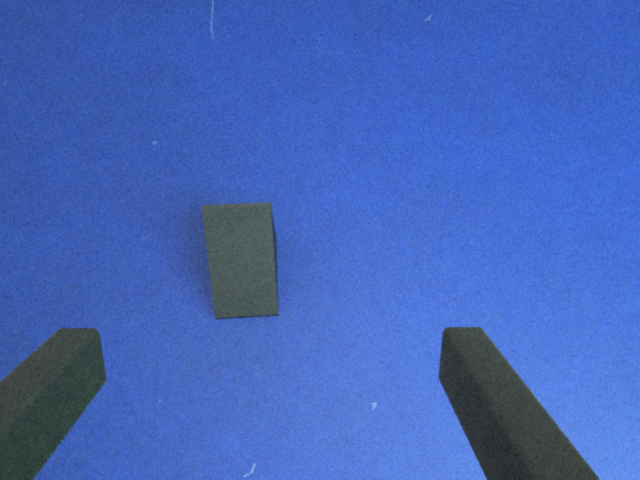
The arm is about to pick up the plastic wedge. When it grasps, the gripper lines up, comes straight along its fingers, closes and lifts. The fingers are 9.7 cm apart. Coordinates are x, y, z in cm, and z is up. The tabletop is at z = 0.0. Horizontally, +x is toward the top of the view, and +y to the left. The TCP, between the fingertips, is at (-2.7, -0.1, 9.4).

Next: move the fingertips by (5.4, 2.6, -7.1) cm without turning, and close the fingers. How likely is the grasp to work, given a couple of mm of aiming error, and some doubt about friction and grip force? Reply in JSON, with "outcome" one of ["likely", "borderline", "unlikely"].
{"outcome": "borderline"}

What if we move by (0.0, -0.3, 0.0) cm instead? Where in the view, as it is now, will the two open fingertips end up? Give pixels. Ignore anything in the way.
(115, 354) and (450, 353)

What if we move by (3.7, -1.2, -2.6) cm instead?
(185, 264) and (442, 264)

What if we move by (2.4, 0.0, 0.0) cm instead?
(119, 275) and (431, 275)

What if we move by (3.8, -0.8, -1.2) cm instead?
(163, 247) and (441, 248)
